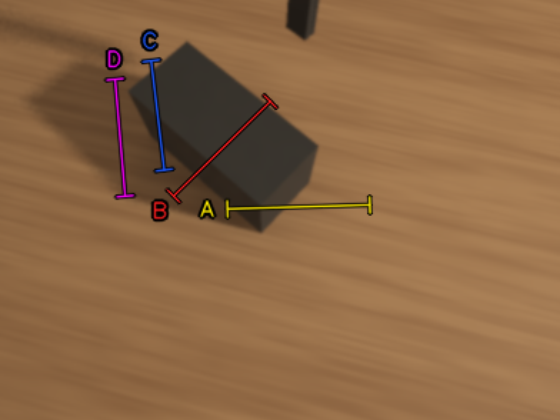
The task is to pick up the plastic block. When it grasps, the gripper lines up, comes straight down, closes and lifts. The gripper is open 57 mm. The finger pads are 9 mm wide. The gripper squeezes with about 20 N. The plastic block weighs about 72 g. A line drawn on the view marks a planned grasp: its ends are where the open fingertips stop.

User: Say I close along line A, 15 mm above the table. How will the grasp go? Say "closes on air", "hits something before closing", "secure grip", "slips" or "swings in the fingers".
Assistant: slips
